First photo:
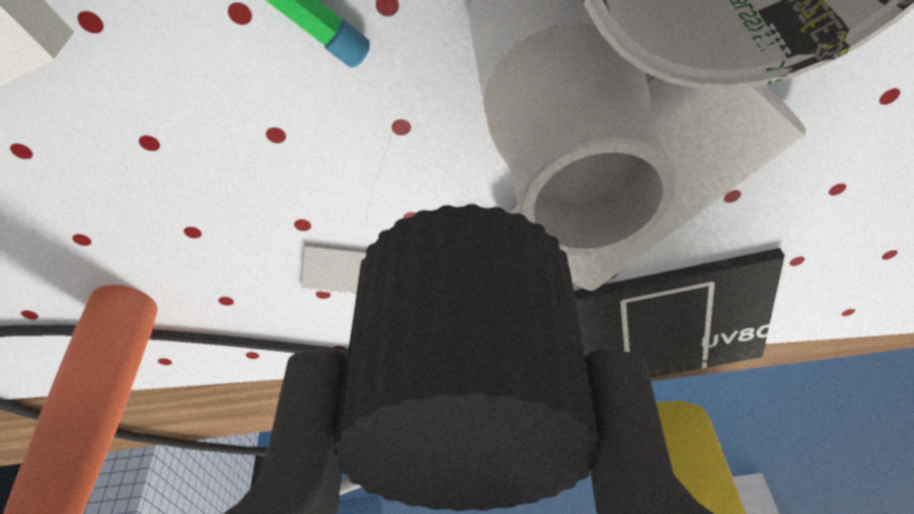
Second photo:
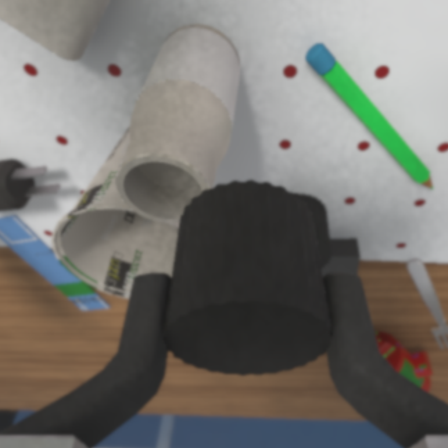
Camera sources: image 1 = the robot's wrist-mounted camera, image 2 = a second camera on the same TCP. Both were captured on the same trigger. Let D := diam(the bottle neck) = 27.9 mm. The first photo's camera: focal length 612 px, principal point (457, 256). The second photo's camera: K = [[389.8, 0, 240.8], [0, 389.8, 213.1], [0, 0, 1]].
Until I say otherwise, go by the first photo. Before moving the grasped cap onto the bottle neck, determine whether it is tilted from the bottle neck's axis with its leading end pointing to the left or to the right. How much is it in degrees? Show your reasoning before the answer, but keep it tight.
Leading end at (464, 281)
30 mm back along its center line: (466, 457)
If it were straight, that would be at (482, 456)
The difference has a component of 15.0 px to the left
At about 7.63 px/mm, that's 15.0 / 7.63 = 2.0 mm
Its back end leans asin(2.0 / 30) = 4° that way, so its leading end points to the right
Final answer: Right, 4 deg

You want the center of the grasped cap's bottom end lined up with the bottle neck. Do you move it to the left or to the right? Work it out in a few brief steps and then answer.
Leading end at (464, 281), bottle neck at (597, 204)
Gap along the axis ≈ 14.3 mm
Pushed straight on, it lands at (458, 220)
Its miss has a component of 139.6 px to the left
Scale that way ≈ 5.66 px/mm
Offset = 139.6 / 5.66 = 24.7 mm
Final answer: Right
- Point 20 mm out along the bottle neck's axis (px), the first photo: (626, 290)
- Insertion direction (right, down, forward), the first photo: [-0.07, -0.73, 0.68]
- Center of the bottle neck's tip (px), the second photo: (163, 192)
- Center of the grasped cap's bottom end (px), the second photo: (246, 229)
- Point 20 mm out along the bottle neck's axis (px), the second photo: (147, 247)
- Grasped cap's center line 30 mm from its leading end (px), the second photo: (247, 341)
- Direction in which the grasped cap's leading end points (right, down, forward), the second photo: [0.00, -0.73, 0.68]
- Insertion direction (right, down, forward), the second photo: [0.07, -0.73, 0.68]
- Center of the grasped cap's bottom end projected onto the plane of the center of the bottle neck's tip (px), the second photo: (249, 190)

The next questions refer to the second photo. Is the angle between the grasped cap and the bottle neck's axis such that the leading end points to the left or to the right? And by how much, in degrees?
Left, 4 deg

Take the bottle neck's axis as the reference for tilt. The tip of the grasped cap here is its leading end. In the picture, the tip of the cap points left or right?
left

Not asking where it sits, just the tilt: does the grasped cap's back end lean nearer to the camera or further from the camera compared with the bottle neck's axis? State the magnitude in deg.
Nearer, 1 deg

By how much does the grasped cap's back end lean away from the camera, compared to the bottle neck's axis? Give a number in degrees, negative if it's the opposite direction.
-1
